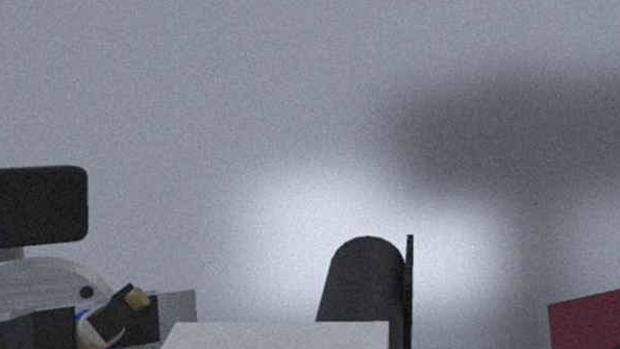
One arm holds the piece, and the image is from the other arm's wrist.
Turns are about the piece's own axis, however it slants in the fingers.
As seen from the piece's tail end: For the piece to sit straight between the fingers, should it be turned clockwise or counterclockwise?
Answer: counterclockwise
